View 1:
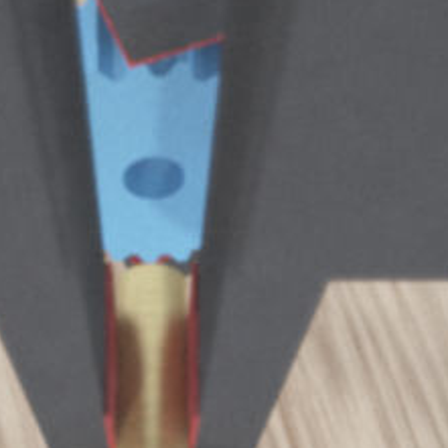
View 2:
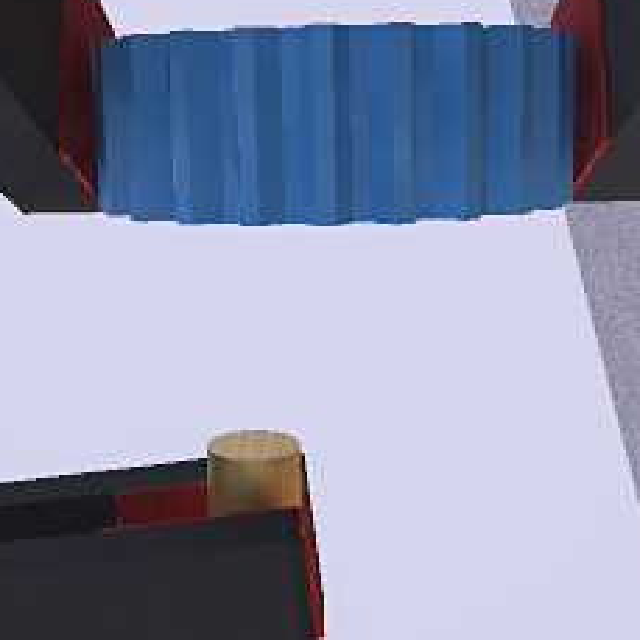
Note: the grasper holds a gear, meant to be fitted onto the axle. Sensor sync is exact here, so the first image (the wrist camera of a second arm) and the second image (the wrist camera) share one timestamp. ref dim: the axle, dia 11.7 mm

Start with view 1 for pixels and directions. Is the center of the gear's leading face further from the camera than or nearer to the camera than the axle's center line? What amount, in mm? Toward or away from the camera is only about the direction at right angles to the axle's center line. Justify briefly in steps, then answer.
View 1: leading end at (153, 178), axle at (152, 284)
View 2: leading end at (335, 202), axle at (253, 444)
Let g be the gap along the axis, d the offset away from view 1's camera, and s the offset to the right in view 1
s ≈ 0.3 mm
In view 1 it looks 19.5 mm out along the axis: 0.83 g - 0.56 d = 19.5
In view 2 it looks 10.0 mm across the axis (right is positive): 1.0 d - 0.07 s = 10.0
Solving: g = 30.3 mm, d = 10.0 mm
So: 10.0 mm further

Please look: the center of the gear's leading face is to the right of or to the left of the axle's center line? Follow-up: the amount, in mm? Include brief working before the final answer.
Leading end at (153, 178), axle at (152, 284)
Gap along the axis ≈ 30.3 mm
Pushed straight on, it lands at (153, 317)
Its miss has a component of 1.9 px to the right
Scale that way ≈ 5.7 px/mm
Offset = 1.9 / 5.7 = 0.3 mm
So: 0.3 mm right

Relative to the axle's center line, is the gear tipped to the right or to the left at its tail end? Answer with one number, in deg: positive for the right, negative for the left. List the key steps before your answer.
Leading end at (153, 178)
10 mm back along its center line: (152, 135)
If it were straight, that would be at (153, 136)
The difference has a component of 1.5 px to the left
At about 5.12 px/mm, that's 1.5 / 5.12 = 0.3 mm
Its tail end leans asin(0.3 / 10) = 2° that way, so its leading end points to the right
So: -2

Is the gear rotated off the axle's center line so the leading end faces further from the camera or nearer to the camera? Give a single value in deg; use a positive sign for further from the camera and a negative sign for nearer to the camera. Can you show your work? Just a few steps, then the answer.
Leading end at (153, 178)
10 mm back along its center line: (152, 135)
If it were straight, that would be at (153, 136)
The difference has a component of 0.9 px nearer to the camera
At about 3.84 px/mm, that's 0.9 / 3.84 = 0.2 mm
Its tail end leans asin(0.2 / 10) = 1° that way, so its leading end points further from the camera
So: 1
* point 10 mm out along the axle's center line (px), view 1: (152, 234)
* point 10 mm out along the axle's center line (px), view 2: (253, 366)
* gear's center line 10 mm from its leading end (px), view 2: (333, 117)
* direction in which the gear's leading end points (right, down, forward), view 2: [0.02, 0.99, 0.17]
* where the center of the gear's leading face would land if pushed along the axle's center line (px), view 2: (334, 445)
